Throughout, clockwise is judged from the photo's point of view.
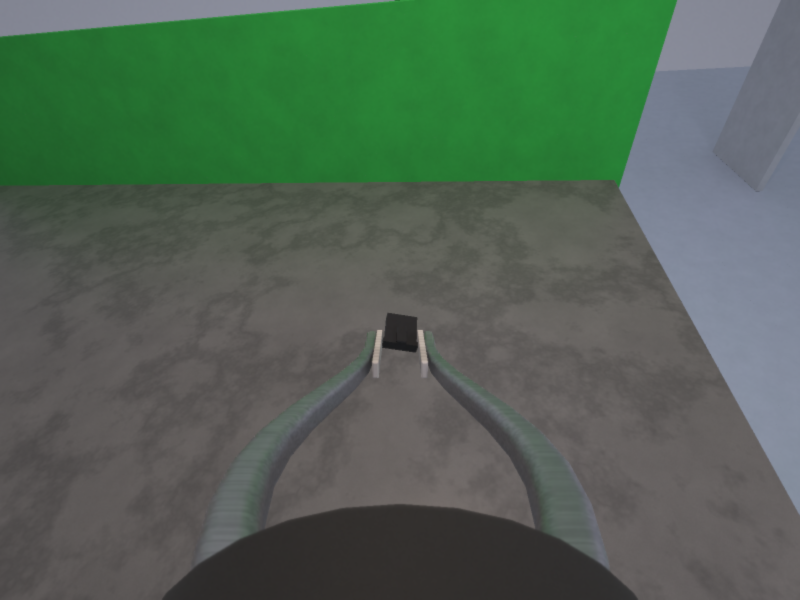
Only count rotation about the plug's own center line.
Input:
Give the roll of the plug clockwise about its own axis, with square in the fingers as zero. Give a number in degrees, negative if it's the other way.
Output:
+10.4
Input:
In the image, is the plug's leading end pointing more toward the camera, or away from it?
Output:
away
